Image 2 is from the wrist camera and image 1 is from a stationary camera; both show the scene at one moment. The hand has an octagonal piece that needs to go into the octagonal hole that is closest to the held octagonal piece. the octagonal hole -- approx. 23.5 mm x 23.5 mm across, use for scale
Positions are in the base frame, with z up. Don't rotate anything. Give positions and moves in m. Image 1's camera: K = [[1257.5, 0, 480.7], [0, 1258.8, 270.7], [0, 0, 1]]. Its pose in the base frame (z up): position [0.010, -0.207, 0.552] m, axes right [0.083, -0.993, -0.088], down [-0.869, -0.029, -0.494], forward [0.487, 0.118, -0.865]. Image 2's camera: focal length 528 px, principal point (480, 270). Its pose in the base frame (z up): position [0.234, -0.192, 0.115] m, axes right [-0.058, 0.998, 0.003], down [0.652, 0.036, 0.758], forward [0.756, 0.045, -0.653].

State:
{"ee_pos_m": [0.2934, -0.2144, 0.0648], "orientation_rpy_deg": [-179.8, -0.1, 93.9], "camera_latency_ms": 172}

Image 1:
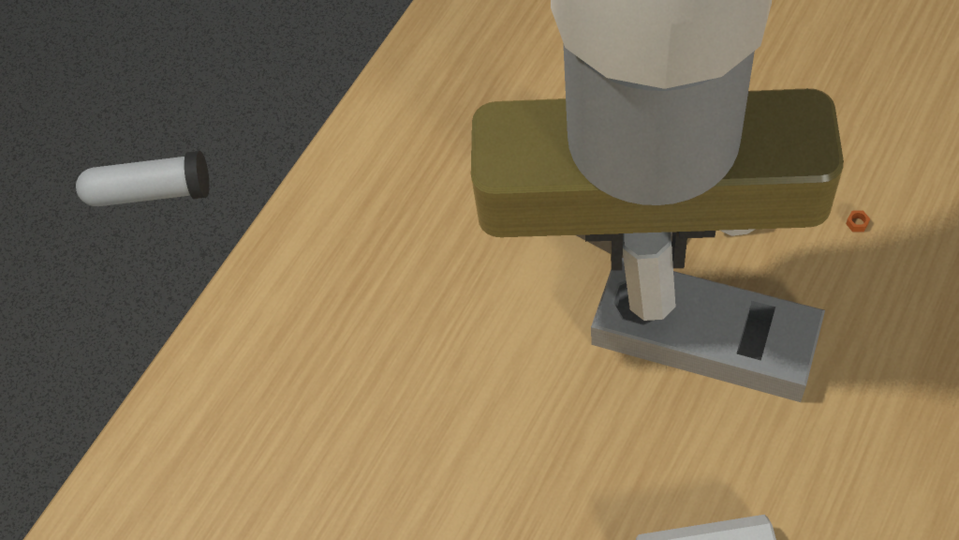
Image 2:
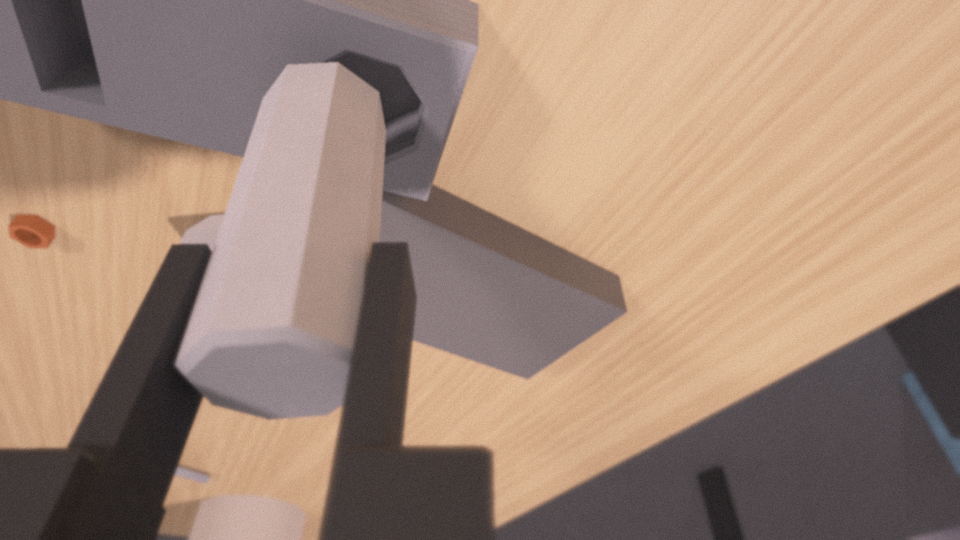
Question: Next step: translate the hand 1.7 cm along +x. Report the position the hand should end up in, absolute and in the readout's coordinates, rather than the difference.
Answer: [0.3104, -0.2144, 0.0648]
